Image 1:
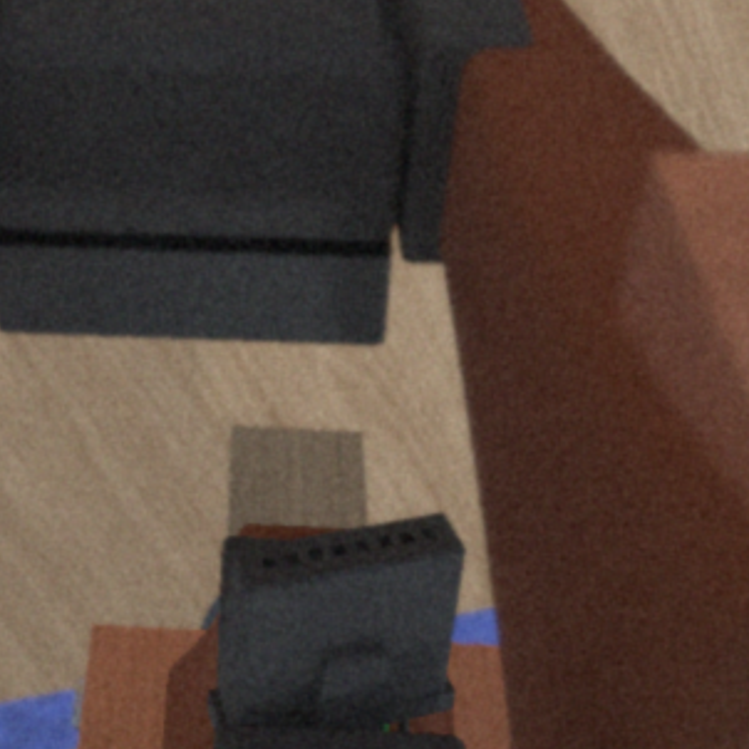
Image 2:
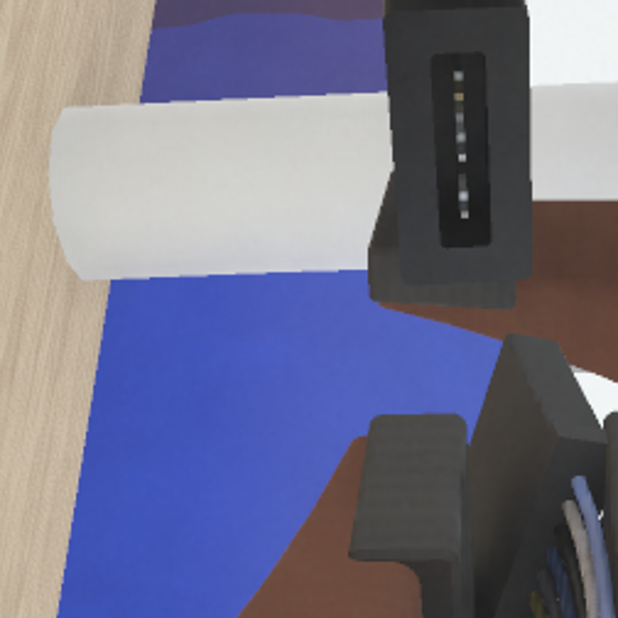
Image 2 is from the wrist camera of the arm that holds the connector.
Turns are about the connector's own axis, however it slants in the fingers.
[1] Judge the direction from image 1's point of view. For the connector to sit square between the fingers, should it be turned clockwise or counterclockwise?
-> Clockwise
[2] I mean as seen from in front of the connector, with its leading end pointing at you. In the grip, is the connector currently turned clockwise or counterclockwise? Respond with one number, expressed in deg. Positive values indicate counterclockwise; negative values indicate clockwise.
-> 18
